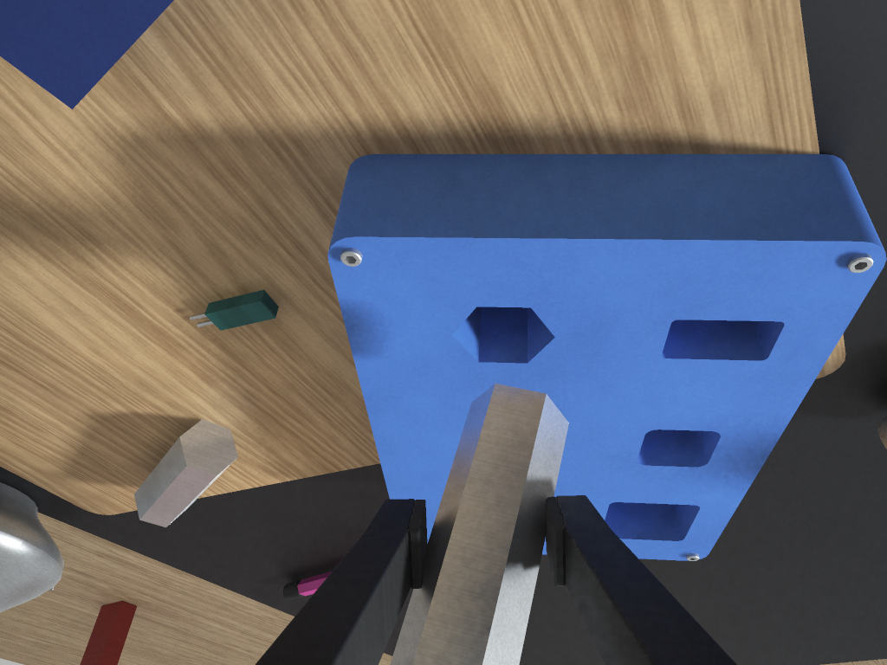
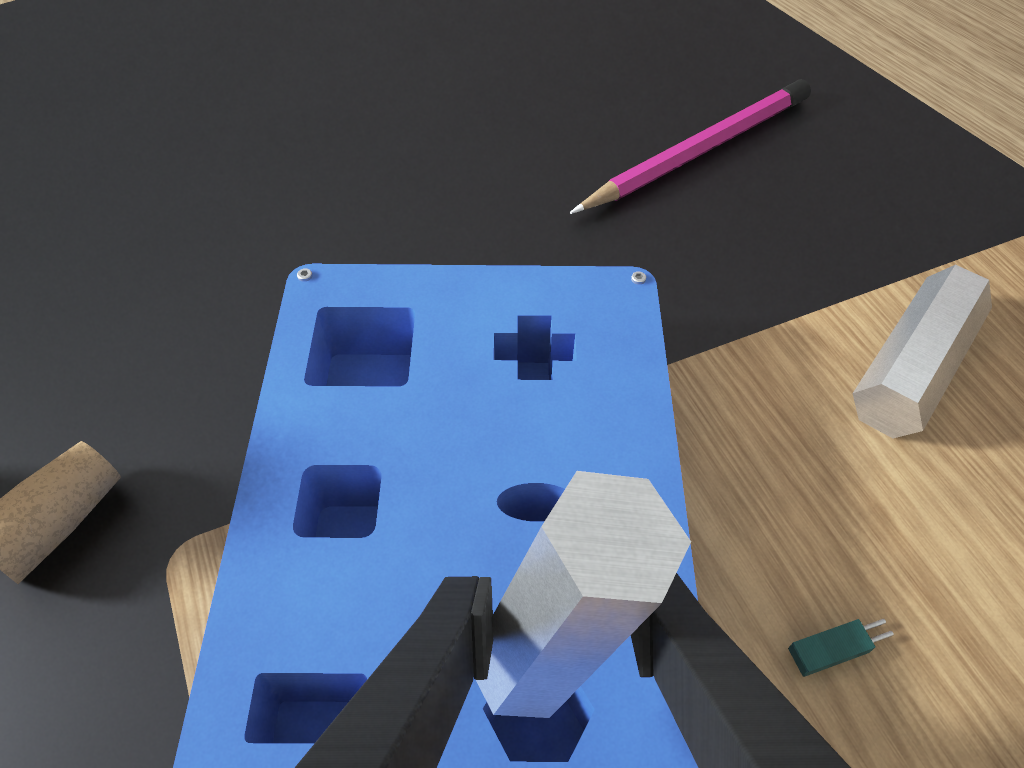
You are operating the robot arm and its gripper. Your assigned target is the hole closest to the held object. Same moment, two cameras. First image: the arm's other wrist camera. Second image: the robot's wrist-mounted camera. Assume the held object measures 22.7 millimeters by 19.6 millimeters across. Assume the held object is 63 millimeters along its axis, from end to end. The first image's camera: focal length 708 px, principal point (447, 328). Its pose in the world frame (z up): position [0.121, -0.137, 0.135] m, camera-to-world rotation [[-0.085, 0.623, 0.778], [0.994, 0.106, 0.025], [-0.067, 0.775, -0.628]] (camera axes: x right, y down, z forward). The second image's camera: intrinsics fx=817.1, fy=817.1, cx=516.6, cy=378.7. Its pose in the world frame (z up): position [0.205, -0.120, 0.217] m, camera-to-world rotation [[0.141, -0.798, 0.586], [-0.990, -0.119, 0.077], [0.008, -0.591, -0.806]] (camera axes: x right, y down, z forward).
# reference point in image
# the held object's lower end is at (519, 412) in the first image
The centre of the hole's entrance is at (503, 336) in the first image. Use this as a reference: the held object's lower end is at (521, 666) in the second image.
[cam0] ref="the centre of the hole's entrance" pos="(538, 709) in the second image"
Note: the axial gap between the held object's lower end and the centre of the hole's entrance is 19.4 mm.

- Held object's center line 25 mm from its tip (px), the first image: (493, 512)
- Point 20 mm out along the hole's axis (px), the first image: (501, 406)
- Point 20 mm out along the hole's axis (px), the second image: (541, 682)
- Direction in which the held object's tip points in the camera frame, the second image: [-0.22, 0.58, 0.79]
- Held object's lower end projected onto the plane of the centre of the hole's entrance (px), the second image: (520, 692)
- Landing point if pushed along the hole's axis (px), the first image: (519, 345)

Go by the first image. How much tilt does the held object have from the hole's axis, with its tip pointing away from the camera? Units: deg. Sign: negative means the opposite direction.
0

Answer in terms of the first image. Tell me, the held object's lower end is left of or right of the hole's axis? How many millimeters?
4.0 mm right

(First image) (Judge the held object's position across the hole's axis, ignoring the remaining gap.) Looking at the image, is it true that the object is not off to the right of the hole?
No

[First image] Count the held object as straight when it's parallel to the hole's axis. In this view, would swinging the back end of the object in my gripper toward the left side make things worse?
Yes

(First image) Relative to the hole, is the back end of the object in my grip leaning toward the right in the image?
No

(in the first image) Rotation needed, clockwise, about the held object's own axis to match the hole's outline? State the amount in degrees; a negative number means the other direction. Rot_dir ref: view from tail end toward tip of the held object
0

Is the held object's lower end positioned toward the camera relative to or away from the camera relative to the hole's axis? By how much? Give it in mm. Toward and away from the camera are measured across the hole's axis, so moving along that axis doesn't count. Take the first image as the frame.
3.5 mm away

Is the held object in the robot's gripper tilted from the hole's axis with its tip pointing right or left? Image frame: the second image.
Left
